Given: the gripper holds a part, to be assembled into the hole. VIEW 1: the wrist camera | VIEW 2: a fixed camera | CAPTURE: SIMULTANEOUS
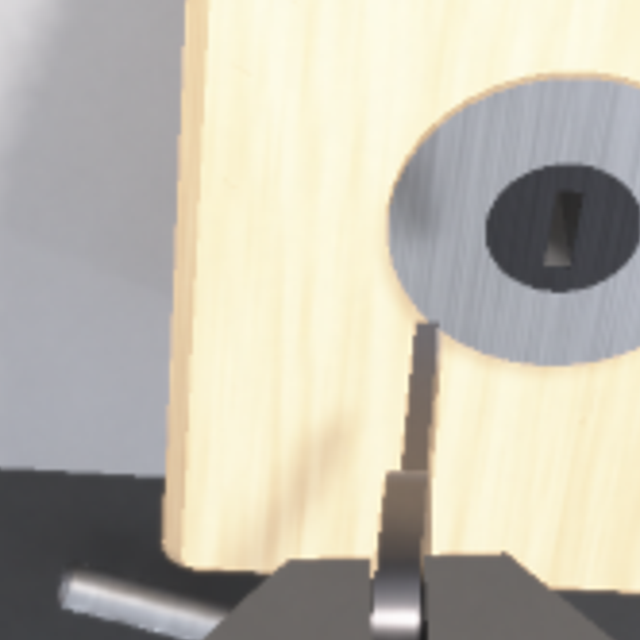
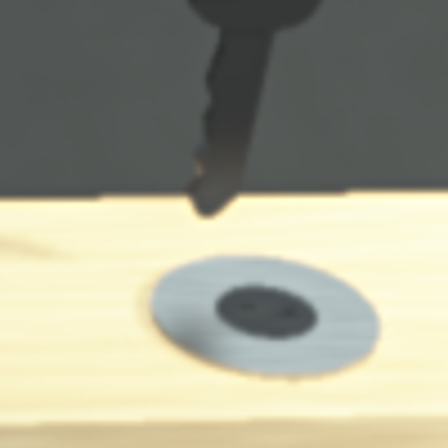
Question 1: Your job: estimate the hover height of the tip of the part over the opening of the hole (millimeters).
8

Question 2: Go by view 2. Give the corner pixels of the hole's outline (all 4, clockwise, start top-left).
(234, 308), (293, 307), (297, 316), (239, 317)

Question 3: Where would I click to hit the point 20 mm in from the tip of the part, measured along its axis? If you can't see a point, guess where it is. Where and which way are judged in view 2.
(233, 80)

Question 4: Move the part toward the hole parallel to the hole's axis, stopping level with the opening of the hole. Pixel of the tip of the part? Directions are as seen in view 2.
(196, 268)

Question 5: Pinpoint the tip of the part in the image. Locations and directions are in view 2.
(203, 215)

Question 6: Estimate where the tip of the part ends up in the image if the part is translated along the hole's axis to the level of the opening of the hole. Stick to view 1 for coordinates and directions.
(426, 282)

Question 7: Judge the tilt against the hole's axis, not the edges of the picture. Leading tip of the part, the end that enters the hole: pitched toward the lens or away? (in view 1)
Away

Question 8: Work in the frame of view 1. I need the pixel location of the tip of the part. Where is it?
(429, 342)

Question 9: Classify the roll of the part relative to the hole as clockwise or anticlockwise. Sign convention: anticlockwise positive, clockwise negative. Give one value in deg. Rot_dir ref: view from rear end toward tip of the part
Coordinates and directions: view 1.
7

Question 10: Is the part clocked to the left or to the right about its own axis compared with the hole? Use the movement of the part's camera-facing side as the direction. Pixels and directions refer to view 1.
Left

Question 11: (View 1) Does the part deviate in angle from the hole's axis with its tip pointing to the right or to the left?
Right

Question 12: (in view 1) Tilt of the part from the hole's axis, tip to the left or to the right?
Right

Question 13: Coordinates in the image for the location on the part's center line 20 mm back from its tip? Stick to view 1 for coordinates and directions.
(417, 480)

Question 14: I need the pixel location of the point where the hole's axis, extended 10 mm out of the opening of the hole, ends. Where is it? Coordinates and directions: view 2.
(275, 248)

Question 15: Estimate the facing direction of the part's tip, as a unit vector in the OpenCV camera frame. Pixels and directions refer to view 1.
[0.05, -0.51, 0.86]

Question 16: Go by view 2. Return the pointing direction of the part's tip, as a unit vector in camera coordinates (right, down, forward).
[-0.12, 0.91, 0.39]

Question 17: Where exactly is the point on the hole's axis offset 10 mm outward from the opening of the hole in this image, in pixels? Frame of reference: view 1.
(573, 299)

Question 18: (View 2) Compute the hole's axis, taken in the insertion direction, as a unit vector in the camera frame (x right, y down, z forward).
[-0.02, 0.88, 0.48]

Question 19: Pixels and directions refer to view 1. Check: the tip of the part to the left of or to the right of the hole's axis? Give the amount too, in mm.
12 mm left

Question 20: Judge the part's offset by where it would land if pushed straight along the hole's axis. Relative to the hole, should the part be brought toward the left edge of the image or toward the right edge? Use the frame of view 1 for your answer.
It should be brought toward the right edge.

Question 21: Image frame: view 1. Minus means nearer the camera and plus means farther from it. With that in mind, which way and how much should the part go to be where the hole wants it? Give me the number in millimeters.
-4 mm

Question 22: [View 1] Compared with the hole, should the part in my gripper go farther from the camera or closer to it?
It should go closer to the camera.

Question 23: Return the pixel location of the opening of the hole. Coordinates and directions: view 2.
(266, 312)

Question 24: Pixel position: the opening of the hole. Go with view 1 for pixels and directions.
(563, 229)

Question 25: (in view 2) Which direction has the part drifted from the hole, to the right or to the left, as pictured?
It has drifted to the left.
